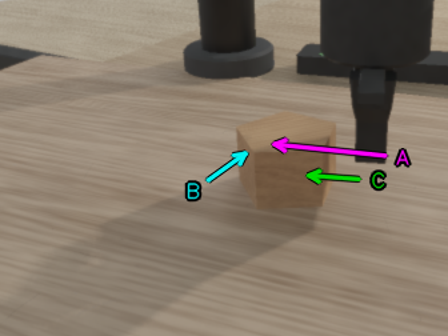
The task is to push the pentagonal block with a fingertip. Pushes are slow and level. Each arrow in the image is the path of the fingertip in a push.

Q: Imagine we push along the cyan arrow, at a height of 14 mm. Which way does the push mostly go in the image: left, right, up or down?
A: right

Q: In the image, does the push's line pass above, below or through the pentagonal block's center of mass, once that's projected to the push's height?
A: Above it

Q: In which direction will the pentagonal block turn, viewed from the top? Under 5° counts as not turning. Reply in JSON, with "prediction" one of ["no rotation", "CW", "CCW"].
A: {"prediction": "CW"}
